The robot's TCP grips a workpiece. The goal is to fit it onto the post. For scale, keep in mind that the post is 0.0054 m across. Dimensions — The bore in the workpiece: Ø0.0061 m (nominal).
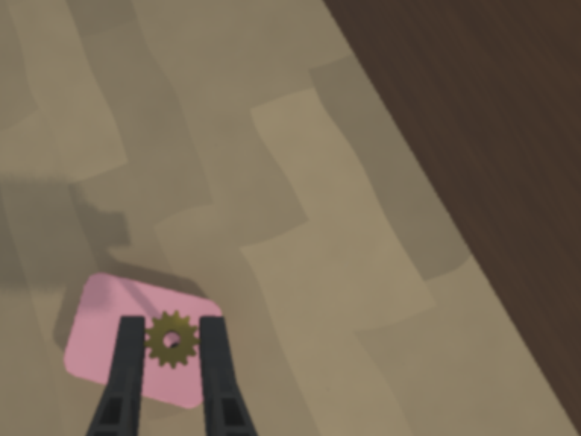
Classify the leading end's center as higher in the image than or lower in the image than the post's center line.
Higher

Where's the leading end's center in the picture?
(171, 341)

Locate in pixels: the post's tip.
(175, 349)

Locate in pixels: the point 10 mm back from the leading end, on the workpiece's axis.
(171, 339)

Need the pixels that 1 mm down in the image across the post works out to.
2.7

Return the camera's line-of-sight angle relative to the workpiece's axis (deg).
3°

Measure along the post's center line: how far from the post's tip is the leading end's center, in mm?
Can't tell exactly when looking along the axis: roughly 0 to 14 mm. A side view would settle it.

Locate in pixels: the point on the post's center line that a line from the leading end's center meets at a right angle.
(174, 350)

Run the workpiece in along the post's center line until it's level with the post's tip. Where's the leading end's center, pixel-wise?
(172, 340)
